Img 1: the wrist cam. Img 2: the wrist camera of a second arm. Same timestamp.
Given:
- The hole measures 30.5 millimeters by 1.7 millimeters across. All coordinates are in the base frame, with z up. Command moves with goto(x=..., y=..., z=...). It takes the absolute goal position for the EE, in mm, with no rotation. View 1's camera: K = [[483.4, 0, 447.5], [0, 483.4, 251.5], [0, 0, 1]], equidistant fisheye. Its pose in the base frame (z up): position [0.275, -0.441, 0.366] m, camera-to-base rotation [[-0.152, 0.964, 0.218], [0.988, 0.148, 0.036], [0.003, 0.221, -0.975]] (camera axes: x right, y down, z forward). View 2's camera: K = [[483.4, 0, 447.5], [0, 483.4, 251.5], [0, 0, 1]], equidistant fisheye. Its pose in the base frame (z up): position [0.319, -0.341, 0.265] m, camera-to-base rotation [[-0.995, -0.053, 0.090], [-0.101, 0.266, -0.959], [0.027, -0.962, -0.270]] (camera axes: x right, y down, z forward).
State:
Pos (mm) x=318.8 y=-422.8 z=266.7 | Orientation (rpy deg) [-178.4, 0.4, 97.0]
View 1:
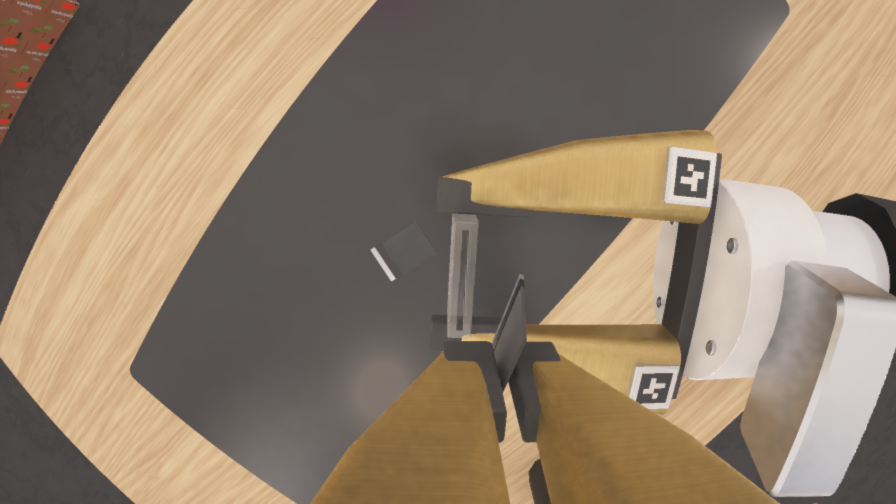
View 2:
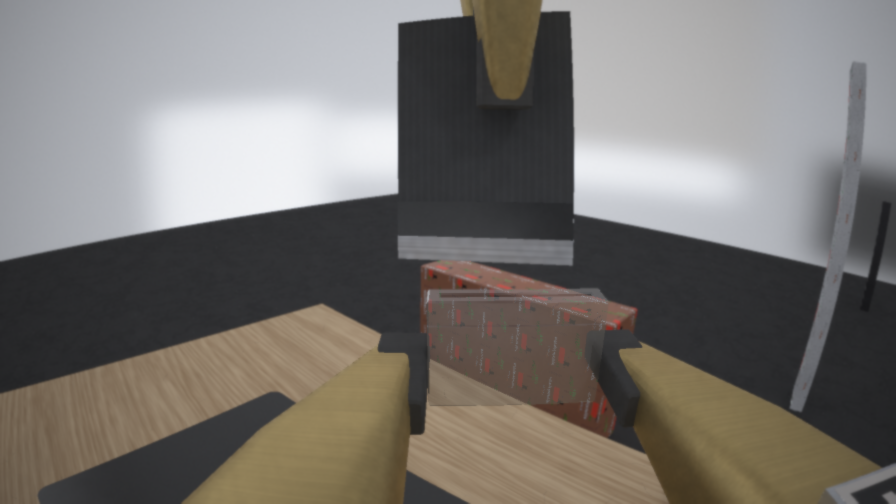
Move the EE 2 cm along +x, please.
goto(x=338.8, y=-422.8, z=266.7)
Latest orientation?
[-178.4, 0.4, 97.0]
